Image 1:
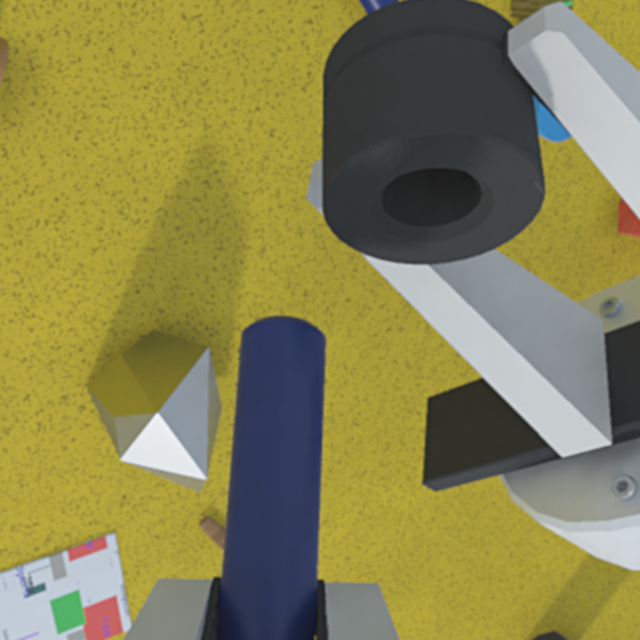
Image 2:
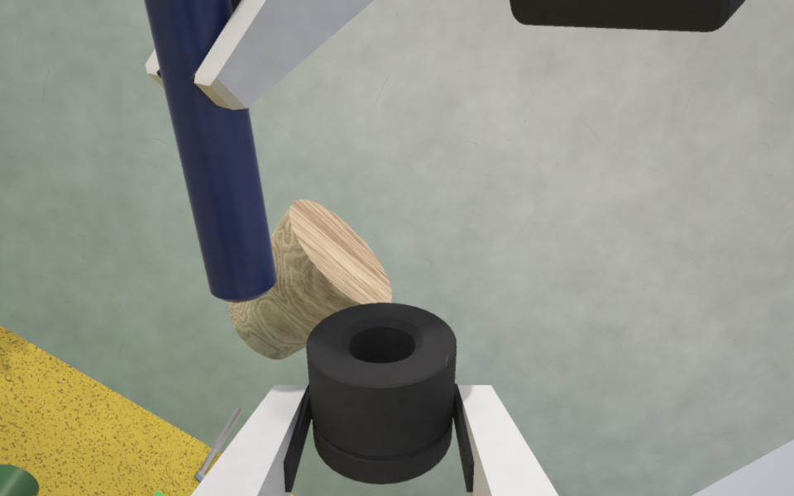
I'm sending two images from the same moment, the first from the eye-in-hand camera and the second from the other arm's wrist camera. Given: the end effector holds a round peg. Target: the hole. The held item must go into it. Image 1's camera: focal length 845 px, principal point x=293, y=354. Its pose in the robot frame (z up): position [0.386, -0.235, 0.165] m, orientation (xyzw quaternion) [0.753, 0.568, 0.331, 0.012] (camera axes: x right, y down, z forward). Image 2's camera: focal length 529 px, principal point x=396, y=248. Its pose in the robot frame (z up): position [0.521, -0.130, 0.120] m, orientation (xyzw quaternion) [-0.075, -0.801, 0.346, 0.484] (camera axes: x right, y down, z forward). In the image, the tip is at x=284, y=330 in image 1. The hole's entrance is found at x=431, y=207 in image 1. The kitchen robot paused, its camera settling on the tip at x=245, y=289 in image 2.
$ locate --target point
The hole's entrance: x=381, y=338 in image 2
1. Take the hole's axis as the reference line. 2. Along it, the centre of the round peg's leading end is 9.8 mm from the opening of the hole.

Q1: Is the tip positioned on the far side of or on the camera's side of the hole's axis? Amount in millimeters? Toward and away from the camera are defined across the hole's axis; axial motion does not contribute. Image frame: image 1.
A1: 16.9 mm to the far side
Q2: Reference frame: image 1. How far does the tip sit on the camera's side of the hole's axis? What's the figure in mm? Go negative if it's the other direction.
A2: -16.9
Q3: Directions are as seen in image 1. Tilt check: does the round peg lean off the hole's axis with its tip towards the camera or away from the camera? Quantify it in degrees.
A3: 3° towards
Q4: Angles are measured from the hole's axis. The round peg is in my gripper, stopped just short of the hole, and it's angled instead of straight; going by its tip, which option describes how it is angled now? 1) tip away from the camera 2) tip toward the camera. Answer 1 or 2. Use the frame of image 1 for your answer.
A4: 2
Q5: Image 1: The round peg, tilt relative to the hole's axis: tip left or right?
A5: Right
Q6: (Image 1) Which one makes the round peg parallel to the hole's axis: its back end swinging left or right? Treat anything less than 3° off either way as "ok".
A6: ok
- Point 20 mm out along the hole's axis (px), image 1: x=439, y=336
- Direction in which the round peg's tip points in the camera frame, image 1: [0.05, -0.91, 0.40]
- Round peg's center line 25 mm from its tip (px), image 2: x=221, y=167
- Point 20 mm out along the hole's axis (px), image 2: x=380, y=247
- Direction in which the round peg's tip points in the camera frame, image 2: [0.05, 0.91, 0.41]
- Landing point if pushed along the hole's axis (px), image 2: x=250, y=331
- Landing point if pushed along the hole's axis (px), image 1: x=285, y=275
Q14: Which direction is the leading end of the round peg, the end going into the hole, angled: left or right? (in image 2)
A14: right
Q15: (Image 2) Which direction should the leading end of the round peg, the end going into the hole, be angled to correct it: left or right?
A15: left
